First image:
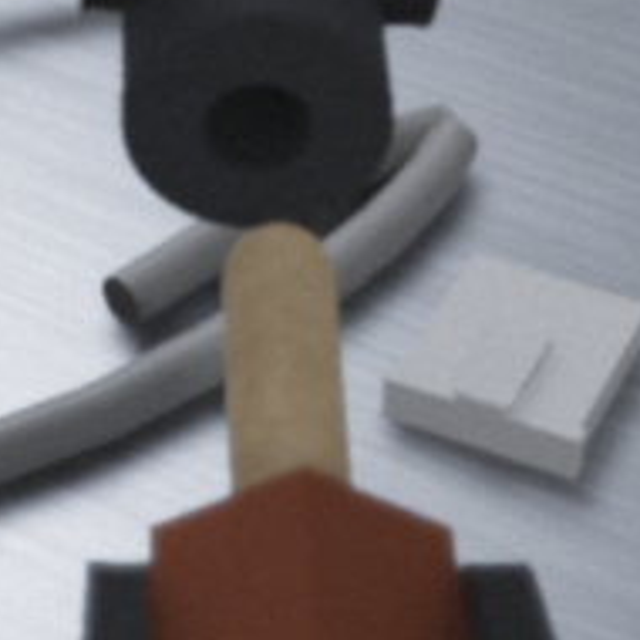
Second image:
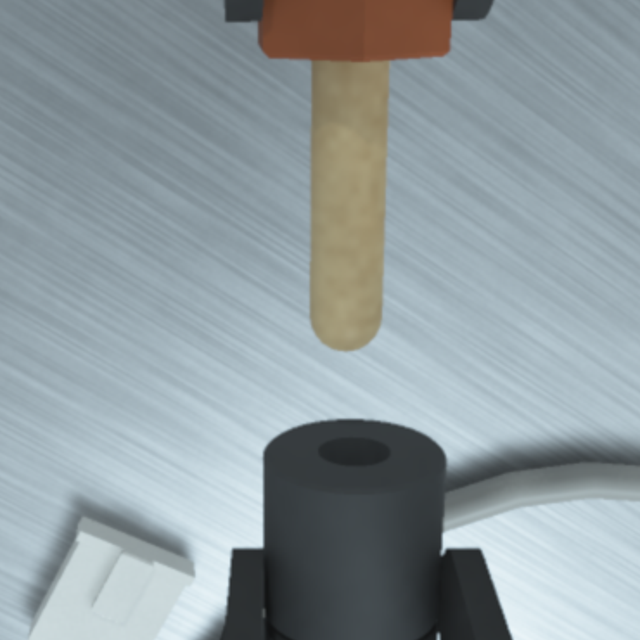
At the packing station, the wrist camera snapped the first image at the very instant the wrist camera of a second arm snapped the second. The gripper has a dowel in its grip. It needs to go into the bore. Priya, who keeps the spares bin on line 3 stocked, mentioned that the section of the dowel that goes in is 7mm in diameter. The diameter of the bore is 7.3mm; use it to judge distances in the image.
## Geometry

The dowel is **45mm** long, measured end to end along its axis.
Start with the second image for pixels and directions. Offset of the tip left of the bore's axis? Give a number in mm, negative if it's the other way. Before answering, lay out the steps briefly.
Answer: Tip at [345, 349], bore at [354, 451]
Gap along the axis ≈ 10.2 mm
Pushed straight in, it lands at [343, 446]
Its miss has a component of 10.9 px left
Scale that way ≈ 10.06 px/mm
Offset = 10.9 / 10.06 = 1.1 mm
Answer: 1.1
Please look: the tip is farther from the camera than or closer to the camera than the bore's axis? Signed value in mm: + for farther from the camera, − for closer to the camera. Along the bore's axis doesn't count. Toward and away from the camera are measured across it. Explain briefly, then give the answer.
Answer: The second image: tip at [345, 349], bore at [354, 451]
The first image: tip at [276, 244], bore at [257, 128]
Let g be the gap along the axis, d the offset away from the second image's camera, and s the offset to the right in the second image
s ≈ -1.1 mm
In the second image it looks 9.9 mm out along the axis: 0.92 g + 0.4 d = 9.9
In the first image it looks 7.4 mm out along the axis: 0.61 g + 0.78 d - 0.15 s = 7.4
Solving: g = 10.2 mm, d = 1.3 mm
Answer: 1.3
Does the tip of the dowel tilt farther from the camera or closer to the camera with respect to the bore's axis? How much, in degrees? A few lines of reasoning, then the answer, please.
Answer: If it were straight, the dowel would be seen about 71° from end-on
It's seen about 71° from end-on
Its tail end leans 71 - 71 = 0°
Answer: 0°
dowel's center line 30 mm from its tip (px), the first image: [298, 610]
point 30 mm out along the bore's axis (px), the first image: [274, 454]
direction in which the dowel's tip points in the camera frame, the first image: [0.01, -0.64, 0.77]
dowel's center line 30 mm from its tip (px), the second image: [351, 26]
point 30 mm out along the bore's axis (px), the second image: [360, 145]
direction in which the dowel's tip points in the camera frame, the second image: [0.00, 0.93, 0.36]
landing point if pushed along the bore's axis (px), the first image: [270, 144]
